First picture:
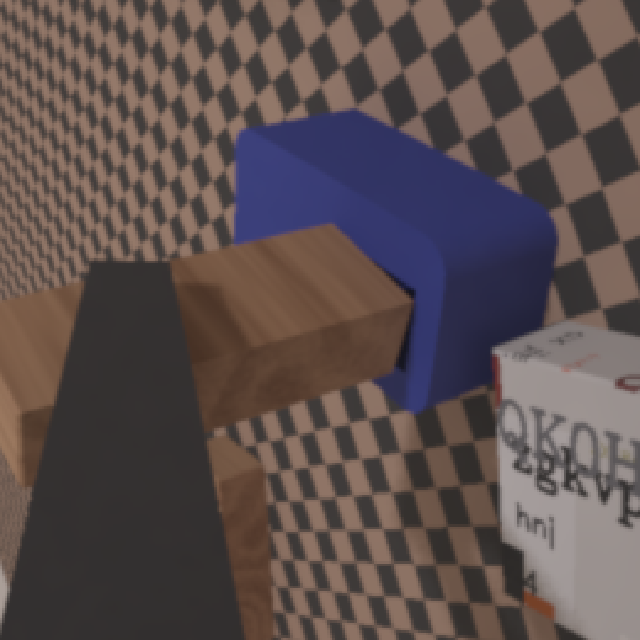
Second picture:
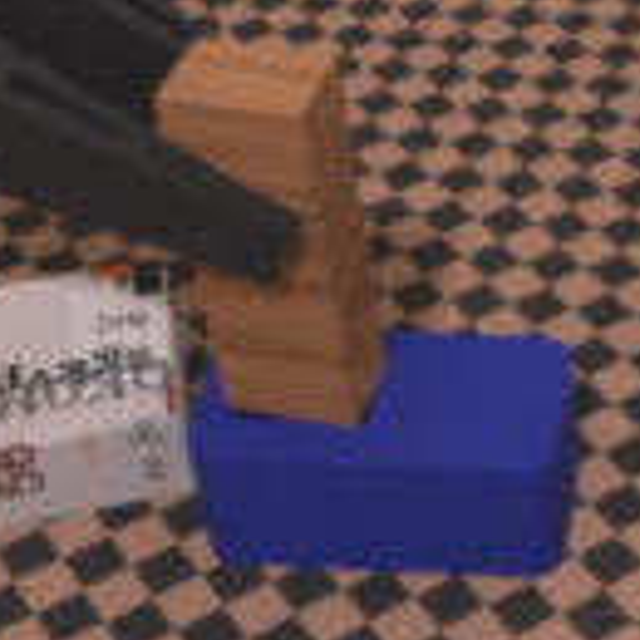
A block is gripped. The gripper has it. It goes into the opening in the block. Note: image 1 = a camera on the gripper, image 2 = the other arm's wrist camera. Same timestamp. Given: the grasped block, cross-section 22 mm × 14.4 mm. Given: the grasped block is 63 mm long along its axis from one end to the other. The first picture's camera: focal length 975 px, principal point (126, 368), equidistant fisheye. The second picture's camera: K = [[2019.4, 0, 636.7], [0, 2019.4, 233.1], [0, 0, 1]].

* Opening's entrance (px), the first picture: (366, 300)
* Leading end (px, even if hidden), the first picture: (364, 296)
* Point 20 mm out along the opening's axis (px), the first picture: (262, 332)
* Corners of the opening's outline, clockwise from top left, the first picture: (329, 230), (416, 290), (405, 373), (324, 309)
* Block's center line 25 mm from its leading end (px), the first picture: (231, 332)
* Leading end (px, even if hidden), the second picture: (307, 387)
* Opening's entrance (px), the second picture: (307, 386)
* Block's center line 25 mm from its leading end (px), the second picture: (285, 272)
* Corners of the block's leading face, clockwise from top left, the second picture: (263, 349), (382, 369), (353, 427), (231, 406)
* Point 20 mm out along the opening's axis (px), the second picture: (290, 293)
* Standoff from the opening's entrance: 0 mm
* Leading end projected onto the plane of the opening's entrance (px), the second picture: (307, 389)
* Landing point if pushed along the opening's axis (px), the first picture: (366, 295)
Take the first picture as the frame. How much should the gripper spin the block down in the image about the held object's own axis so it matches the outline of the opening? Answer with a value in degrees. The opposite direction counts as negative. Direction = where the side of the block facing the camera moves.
-10
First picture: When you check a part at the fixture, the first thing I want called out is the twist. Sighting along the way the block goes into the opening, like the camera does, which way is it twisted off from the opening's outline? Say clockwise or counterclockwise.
clockwise
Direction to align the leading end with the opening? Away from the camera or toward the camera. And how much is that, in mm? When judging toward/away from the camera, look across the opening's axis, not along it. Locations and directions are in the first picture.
0 mm
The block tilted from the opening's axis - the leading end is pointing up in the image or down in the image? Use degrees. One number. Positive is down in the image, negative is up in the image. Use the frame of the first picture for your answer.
1
